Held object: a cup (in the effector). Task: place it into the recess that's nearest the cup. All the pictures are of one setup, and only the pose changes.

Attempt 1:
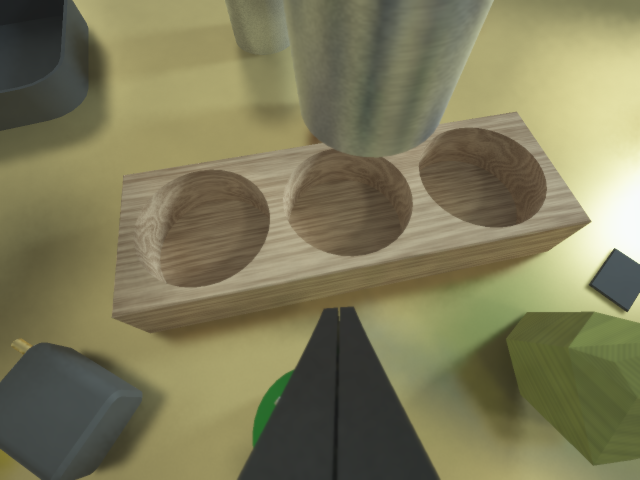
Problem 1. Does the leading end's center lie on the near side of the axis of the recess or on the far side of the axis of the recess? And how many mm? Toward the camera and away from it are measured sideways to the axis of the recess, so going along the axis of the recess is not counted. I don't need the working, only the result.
5.5 mm to the far side
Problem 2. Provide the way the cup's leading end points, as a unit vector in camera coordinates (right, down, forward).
[0.04, 0.44, 0.90]
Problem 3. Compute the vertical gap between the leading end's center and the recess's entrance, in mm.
49.3

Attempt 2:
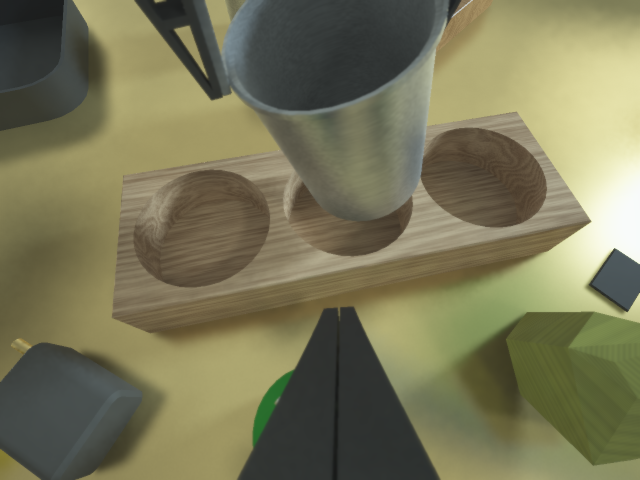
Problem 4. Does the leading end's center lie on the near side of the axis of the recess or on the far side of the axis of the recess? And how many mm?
3.4 mm to the far side
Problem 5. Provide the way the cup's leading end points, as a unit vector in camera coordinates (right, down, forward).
[0.26, 0.34, 0.90]
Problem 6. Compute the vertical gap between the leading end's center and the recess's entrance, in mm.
16.7

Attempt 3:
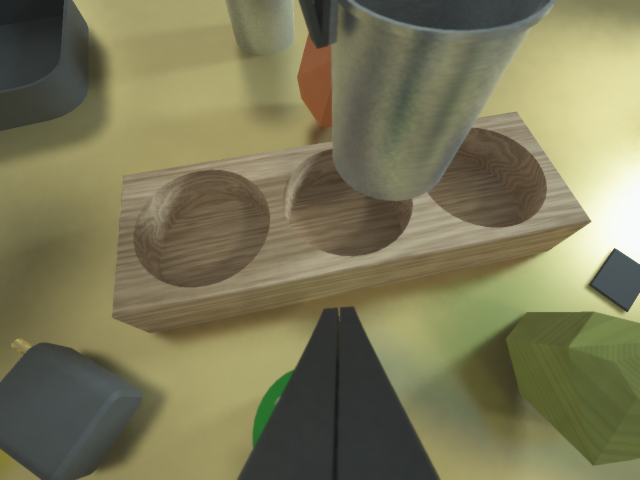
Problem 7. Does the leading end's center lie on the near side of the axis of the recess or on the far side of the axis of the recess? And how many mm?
11.6 mm to the far side
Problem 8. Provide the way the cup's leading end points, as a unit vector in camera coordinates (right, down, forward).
[0.00, 0.45, 0.89]
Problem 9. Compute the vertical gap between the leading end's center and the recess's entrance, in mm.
20.2

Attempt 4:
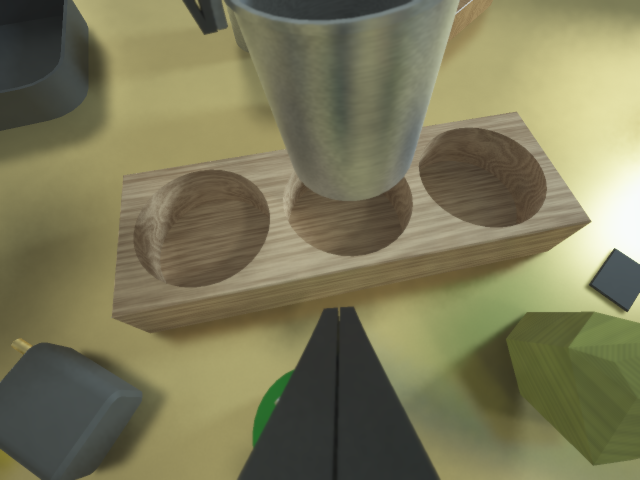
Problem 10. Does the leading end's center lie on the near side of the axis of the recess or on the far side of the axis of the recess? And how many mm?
2.8 mm to the far side
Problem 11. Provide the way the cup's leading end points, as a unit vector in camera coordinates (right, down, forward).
[0.12, 0.40, 0.91]
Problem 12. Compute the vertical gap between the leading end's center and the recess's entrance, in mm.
29.3

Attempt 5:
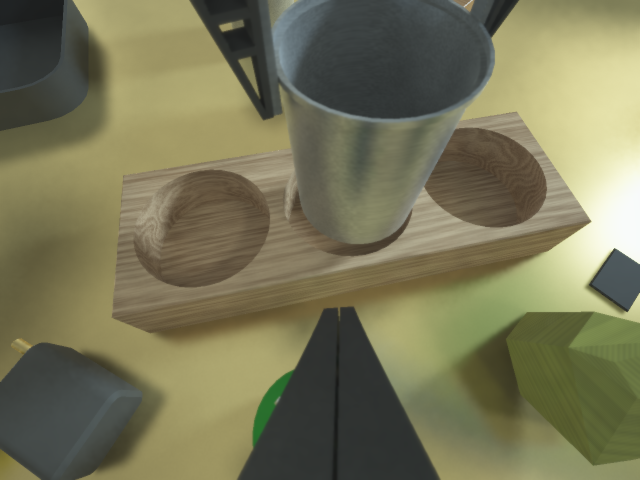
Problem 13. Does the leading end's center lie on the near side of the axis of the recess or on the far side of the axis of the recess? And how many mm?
5.3 mm to the near side
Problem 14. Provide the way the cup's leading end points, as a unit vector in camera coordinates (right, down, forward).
[0.01, 0.45, 0.89]
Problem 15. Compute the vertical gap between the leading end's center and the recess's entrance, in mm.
10.5

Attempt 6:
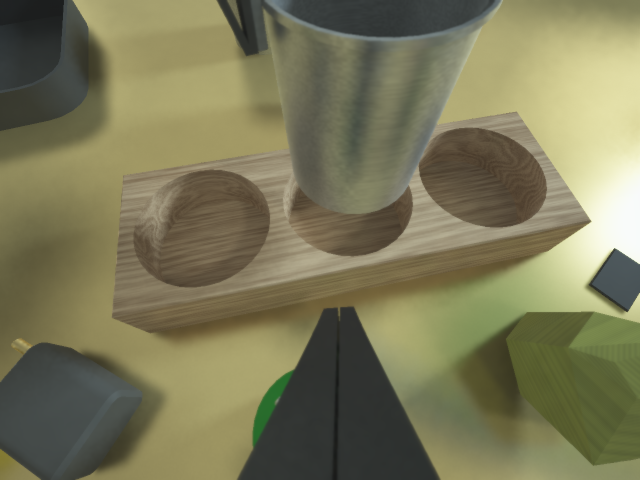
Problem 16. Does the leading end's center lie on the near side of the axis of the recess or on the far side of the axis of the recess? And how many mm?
0.0 mm
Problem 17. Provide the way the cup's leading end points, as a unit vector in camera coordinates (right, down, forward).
[0.00, 0.45, 0.89]
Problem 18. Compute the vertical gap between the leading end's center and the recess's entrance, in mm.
23.8

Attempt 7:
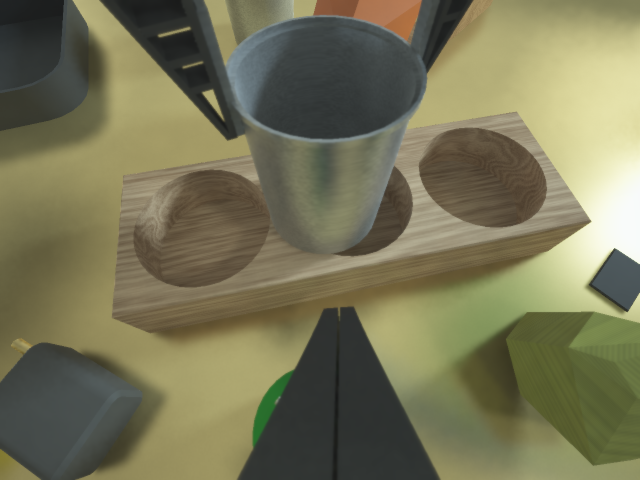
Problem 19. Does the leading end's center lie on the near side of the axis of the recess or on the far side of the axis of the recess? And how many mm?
7.5 mm to the near side
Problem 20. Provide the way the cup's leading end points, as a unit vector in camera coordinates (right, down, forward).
[0.00, 0.48, 0.87]
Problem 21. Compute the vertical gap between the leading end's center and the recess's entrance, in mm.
1.7
